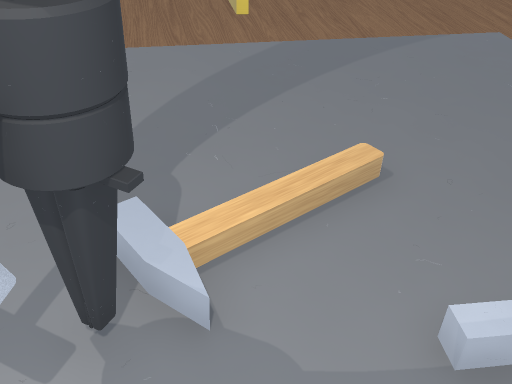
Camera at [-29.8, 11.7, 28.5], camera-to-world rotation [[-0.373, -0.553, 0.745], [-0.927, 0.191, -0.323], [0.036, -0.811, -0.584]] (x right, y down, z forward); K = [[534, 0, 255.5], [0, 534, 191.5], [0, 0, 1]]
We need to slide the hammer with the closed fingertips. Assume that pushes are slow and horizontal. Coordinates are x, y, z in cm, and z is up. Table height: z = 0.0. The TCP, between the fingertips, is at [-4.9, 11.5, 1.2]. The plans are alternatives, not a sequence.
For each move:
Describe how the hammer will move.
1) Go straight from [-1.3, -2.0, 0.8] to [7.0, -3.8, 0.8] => It slides, and turns counterclockwise by about 30° (seen from above).
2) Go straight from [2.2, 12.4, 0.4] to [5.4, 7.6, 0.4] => It slides, and turns clockwise by about 30° (seen from above).
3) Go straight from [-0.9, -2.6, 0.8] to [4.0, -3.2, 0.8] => It slides, and turns counterclockwise by about 20° (seen from above).
